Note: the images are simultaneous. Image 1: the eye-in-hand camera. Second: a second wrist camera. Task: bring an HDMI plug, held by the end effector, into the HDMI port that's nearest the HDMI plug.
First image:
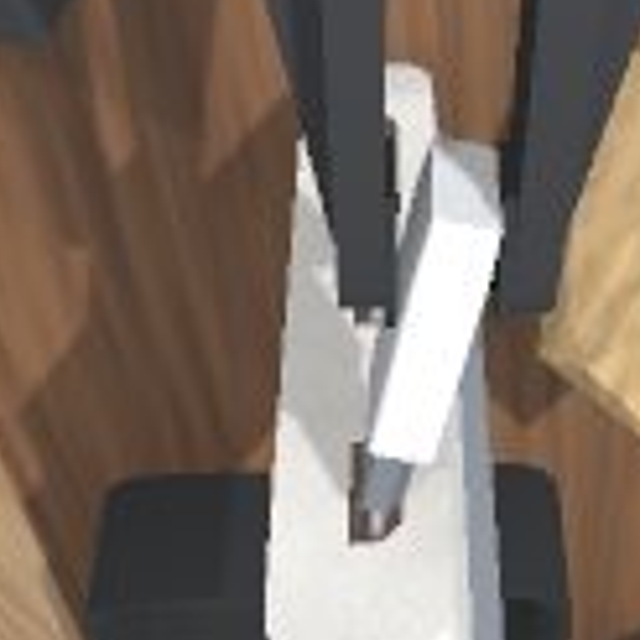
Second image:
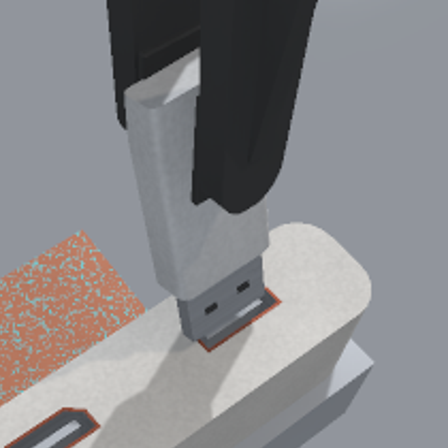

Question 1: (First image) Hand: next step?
Tilt the HDMI plug's rear end 20 degrees left, pivoting on its leading end. Move the HDMI plug 1.3 mm left and 1.8 mm toward the camera. Then slide it straight in.

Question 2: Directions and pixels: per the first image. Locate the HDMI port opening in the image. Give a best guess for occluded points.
x=375, y=489

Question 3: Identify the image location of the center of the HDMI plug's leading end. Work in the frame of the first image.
x=383, y=468

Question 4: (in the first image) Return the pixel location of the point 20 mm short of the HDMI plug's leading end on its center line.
x=423, y=329

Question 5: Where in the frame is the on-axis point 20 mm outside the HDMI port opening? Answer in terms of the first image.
x=344, y=355

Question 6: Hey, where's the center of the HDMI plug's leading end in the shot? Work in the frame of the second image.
x=220, y=312

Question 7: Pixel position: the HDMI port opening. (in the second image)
x=233, y=314

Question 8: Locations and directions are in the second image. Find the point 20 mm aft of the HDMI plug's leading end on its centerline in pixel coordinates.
x=204, y=200

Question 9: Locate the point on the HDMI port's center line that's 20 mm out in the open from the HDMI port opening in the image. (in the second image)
x=259, y=228

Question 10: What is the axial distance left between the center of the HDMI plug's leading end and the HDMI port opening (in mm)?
1.1

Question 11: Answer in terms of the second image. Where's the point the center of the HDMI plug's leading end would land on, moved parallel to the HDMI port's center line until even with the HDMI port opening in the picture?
x=219, y=316

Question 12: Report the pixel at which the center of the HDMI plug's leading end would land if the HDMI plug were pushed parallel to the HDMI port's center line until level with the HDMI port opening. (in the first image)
x=385, y=475

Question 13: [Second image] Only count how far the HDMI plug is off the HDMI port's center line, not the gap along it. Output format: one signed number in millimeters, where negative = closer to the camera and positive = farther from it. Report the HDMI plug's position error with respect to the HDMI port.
-1.1

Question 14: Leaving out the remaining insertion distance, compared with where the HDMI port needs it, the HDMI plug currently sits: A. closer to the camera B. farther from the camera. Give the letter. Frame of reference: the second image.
A
